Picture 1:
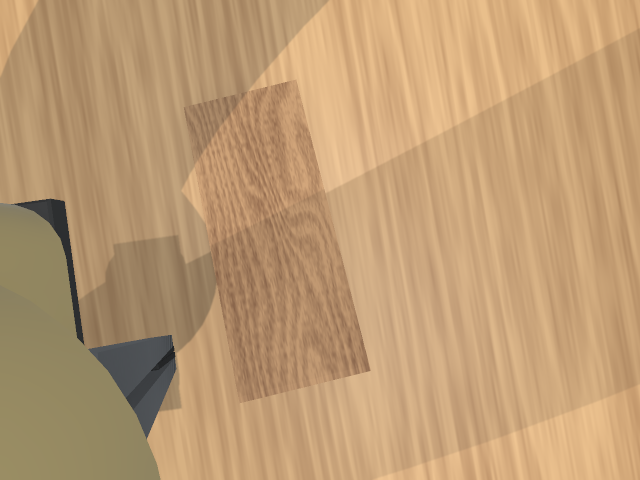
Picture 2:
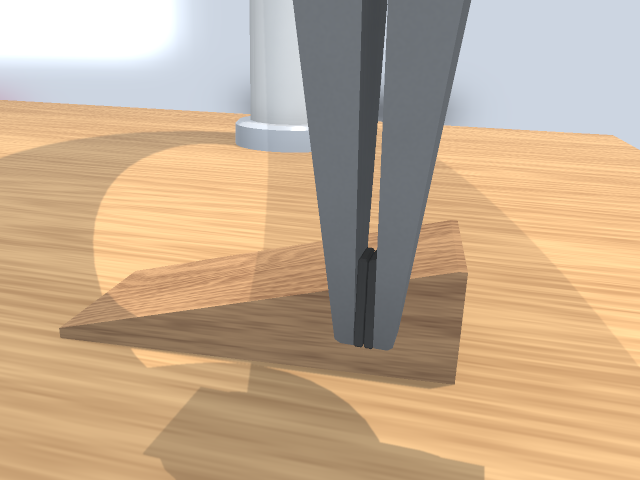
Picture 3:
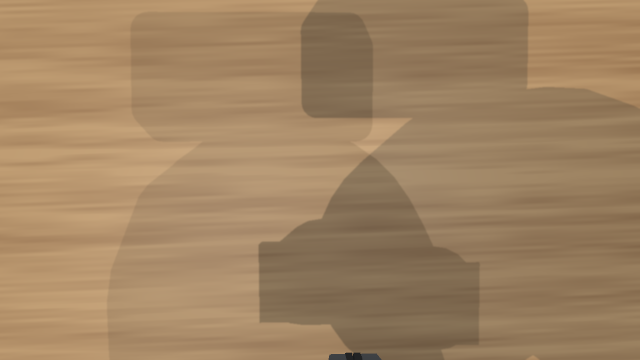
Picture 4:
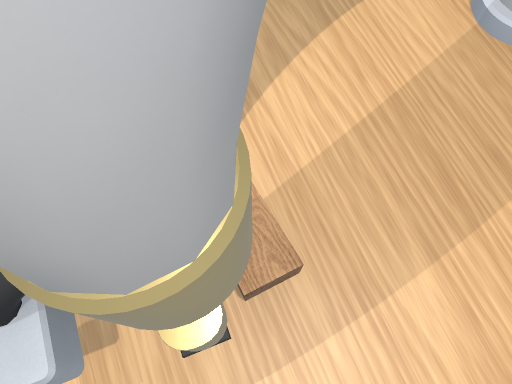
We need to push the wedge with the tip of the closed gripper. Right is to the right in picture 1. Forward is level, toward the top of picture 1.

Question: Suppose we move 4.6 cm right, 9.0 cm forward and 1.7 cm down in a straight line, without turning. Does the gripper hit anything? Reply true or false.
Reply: true
